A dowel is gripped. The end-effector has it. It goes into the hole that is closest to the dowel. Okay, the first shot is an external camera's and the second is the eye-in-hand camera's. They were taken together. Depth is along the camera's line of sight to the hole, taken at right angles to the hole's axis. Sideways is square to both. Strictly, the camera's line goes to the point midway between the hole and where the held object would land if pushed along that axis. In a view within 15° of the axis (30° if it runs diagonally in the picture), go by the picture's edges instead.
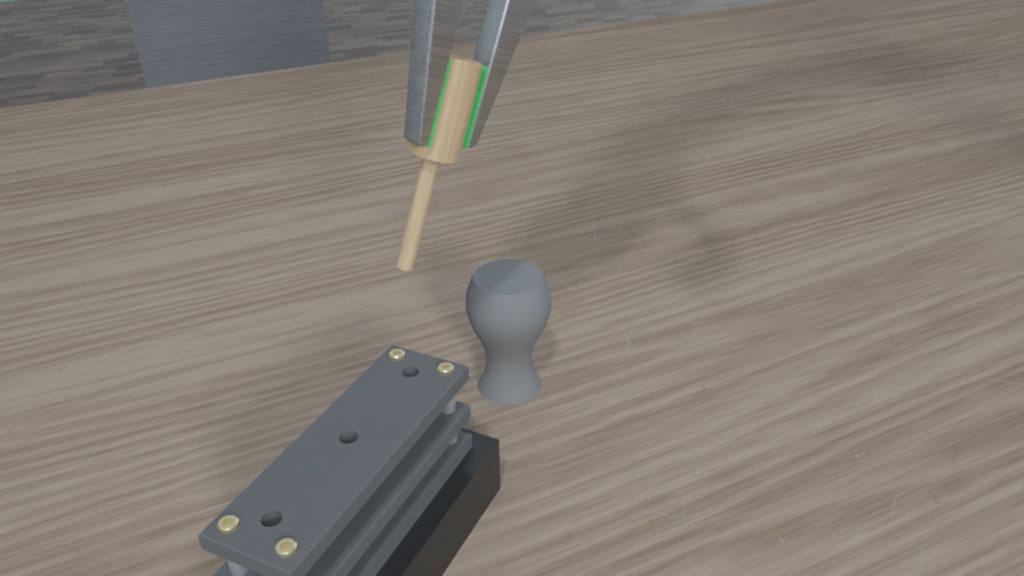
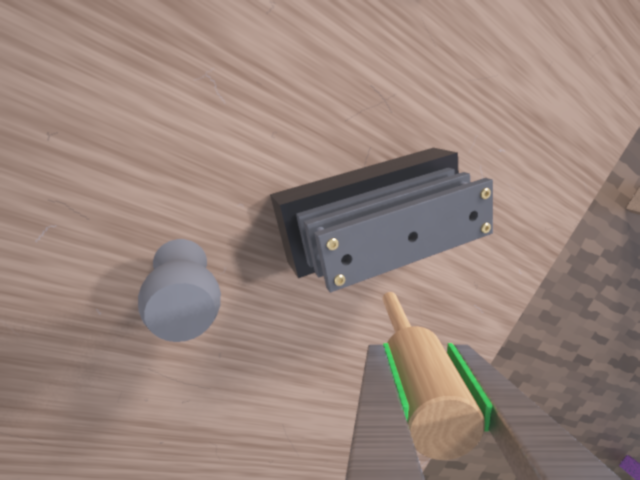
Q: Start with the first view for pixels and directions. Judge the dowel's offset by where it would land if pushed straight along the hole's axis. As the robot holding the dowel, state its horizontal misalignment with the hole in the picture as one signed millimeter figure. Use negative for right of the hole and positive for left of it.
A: -0.9 mm
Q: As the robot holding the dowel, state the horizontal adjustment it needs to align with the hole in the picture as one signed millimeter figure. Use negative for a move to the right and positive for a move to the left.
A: +0.9 mm
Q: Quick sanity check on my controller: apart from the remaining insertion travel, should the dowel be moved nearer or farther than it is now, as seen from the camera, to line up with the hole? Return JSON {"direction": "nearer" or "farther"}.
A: {"direction": "farther"}
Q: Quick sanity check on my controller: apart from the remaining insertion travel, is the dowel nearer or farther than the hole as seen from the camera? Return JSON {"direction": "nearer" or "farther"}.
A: {"direction": "nearer"}
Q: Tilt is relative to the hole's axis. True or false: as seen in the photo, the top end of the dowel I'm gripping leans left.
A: False
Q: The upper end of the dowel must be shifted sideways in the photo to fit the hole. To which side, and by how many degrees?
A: Left, 18°
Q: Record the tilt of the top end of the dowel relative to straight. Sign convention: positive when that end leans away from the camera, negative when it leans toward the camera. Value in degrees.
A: 9°
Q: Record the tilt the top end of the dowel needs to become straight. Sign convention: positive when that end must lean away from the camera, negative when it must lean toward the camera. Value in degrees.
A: -9°
